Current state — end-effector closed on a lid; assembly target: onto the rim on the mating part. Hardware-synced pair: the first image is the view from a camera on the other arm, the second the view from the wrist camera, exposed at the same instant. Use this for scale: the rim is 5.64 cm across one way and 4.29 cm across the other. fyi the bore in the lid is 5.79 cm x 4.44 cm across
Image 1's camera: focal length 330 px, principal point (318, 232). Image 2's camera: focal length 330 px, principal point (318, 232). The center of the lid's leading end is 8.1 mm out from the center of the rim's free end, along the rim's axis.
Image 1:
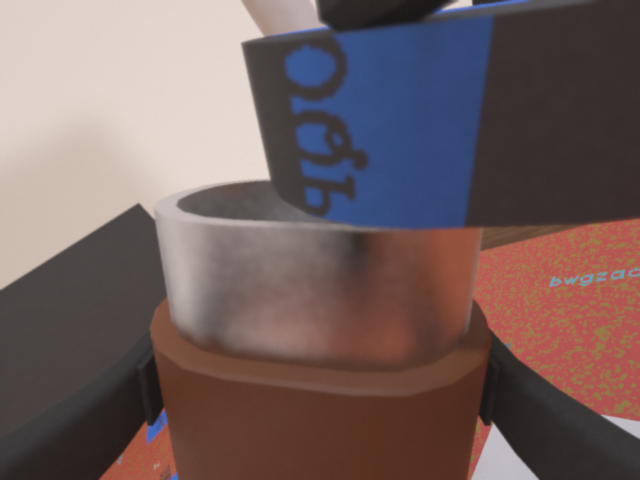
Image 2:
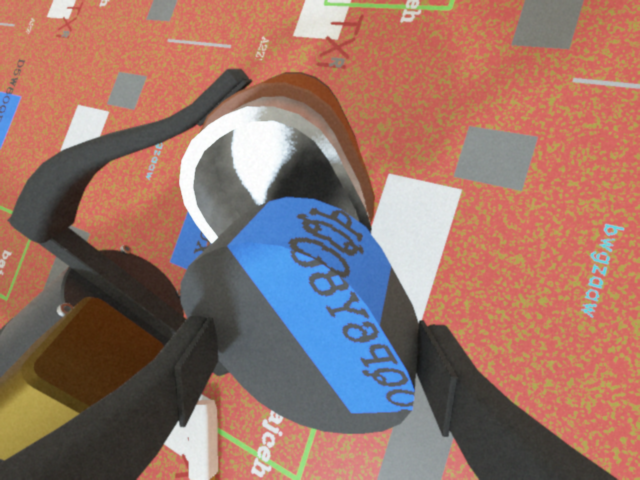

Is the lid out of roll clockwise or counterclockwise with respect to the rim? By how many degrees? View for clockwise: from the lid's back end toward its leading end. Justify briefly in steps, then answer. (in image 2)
Across its leading end, its midline runs from (257, 205) to (367, 369)
Matched to the rim, that would run from (260, 204) to (364, 369)
So it's rolled about 2° counterclockwise
=> Counterclockwise, 2°
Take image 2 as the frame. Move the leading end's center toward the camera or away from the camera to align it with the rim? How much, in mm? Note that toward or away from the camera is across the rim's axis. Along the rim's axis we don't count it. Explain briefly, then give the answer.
Image 2: leading end at (318, 296), rim at (279, 216)
Image 1: leading end at (453, 151), rim at (317, 195)
Let g be the gap along the axis, d the offset away from image 2's camera, and s the offset to the right in image 2
s ≈ 13.4 mm
In image 2 it looks 18.4 mm out along the axis: 0.45 g + 0.88 d - 0.15 s = 18.4
In image 1 it looks 7.0 mm out along the axis: 0.98 g - 0.14 d + 0.13 s = 7.0
Solving: g = 8.1 mm, d = 19.1 mm
=> Toward, 19.1 mm
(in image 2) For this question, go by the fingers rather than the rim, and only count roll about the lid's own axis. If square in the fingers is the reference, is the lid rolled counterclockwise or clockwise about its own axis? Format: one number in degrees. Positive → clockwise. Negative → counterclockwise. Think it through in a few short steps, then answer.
Across its leading end, its midline runs from (257, 205) to (367, 369)
Square in the fingers, that would run from (321, 198) to (316, 364)
So it's rolled about 33° counterclockwise
=> -33
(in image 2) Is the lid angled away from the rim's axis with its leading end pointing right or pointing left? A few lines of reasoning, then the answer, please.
Leading end at (318, 296)
10 mm back along its center line: (306, 323)
If it were straight, that would be at (317, 322)
The difference has a component of 10.4 px left
At about 3.96 px/mm, that's 10.4 / 3.96 = 2.6 mm
Its back end leans asin(2.6 / 10) = 15° that way, so its leading end points right
=> Right
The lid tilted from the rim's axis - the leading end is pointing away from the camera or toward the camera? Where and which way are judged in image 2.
Toward
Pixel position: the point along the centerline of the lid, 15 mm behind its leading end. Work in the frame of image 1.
(464, 49)
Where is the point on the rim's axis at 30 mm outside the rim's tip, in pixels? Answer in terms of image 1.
(315, 10)
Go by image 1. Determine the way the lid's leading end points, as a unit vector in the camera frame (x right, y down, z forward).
[0.12, 0.83, 0.54]
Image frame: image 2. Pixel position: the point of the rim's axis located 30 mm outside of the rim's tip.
(259, 284)
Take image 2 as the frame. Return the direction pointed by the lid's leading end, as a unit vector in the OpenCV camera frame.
[0.29, -0.52, 0.80]
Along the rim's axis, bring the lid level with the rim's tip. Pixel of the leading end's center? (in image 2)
(318, 279)
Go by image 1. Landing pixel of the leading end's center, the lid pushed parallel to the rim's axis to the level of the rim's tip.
(448, 199)
